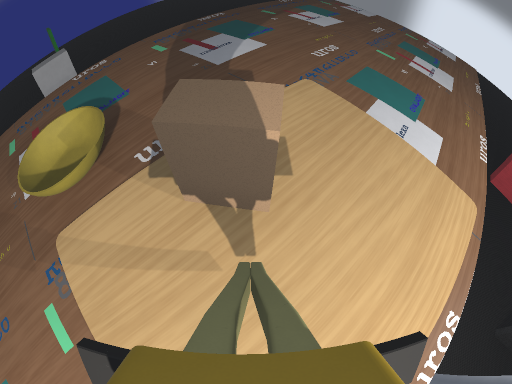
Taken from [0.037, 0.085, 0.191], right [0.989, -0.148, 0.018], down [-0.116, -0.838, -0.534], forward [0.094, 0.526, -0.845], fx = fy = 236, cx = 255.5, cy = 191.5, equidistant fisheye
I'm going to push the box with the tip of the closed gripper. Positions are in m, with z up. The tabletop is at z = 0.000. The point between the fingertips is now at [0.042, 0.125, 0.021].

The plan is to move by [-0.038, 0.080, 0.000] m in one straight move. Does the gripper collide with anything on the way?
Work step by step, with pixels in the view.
Path of the gripper's tip: [250, 270] to [195, 185]
Height above the table: 0.021 m to 0.021 m
After 0.073 m, a finger hits the box at [211, 190].
Answer: Yes
